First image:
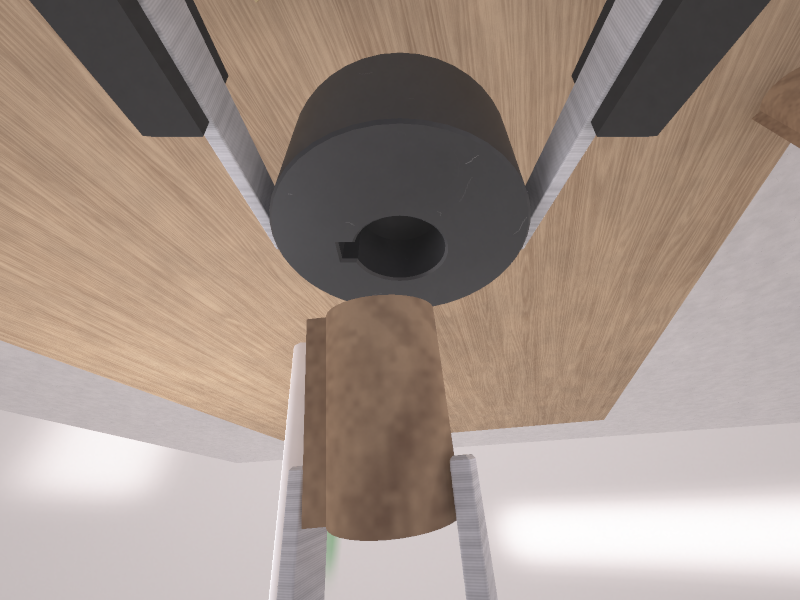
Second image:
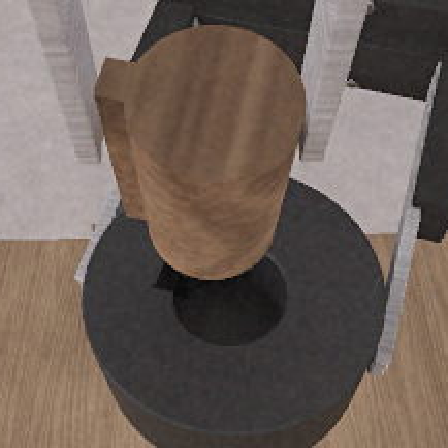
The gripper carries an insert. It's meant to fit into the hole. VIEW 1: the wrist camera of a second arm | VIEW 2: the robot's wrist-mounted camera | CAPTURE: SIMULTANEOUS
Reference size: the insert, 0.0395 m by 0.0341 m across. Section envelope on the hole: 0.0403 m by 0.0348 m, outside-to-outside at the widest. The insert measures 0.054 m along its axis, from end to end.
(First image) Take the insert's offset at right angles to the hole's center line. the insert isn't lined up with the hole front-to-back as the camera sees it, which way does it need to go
back, away from the camera

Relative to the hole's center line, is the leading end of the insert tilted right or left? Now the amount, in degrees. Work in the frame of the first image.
left, 6°

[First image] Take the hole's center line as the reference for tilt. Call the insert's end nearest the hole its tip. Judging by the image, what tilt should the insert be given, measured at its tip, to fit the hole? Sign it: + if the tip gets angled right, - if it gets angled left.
6°

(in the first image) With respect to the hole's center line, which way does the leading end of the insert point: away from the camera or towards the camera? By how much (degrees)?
towards, 10°

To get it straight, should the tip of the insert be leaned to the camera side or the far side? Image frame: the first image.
Lean it 10° to the far side.

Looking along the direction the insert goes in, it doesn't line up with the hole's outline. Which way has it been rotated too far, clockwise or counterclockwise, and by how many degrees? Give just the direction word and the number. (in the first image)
counterclockwise 4
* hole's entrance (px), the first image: (399, 252)
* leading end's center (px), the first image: (380, 315)
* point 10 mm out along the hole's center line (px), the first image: (399, 273)
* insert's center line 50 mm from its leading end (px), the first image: (393, 498)
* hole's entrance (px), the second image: (229, 290)
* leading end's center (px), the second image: (211, 219)
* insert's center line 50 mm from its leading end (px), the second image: (214, 110)
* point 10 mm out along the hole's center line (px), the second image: (229, 273)
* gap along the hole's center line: 29.8 mm
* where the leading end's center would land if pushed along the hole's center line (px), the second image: (214, 276)
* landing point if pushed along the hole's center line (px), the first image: (383, 246)
